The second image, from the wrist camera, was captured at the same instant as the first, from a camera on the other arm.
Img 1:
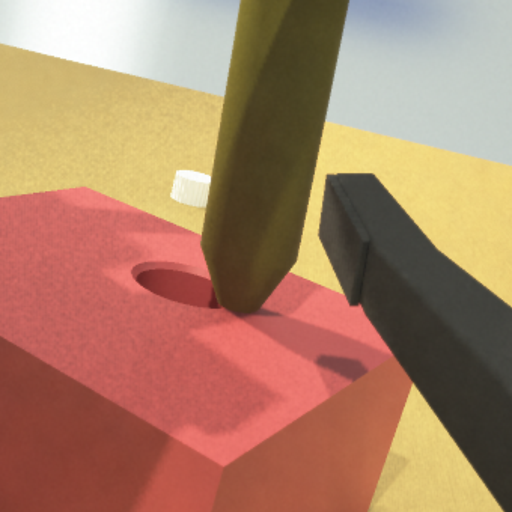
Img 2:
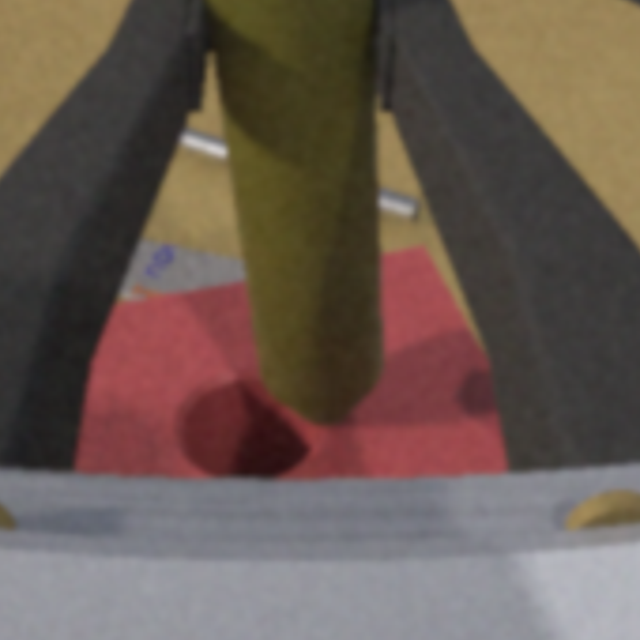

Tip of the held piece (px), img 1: [238, 304]
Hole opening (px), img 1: [187, 283]
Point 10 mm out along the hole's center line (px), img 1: [198, 240]
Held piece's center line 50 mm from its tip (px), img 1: [283, 60]
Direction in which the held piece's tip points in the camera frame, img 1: [-0.12, 0.95, 0.29]
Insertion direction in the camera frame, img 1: [-0.20, 0.93, 0.30]
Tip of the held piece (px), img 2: [325, 406]
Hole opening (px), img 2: [249, 423]
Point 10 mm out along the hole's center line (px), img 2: [246, 384]
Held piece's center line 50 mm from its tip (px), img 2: [305, 181]
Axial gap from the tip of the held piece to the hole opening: 0 mm
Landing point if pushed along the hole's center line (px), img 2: [325, 408]
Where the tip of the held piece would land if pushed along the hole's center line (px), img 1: [237, 306]
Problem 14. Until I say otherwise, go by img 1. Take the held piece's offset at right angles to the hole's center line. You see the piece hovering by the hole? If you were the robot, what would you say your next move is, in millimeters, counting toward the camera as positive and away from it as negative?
-6 mm
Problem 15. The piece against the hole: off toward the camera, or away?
toward the camera
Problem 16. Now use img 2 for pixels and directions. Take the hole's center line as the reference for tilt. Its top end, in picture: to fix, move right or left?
right
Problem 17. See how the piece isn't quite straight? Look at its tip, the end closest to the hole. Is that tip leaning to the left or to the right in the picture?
Right
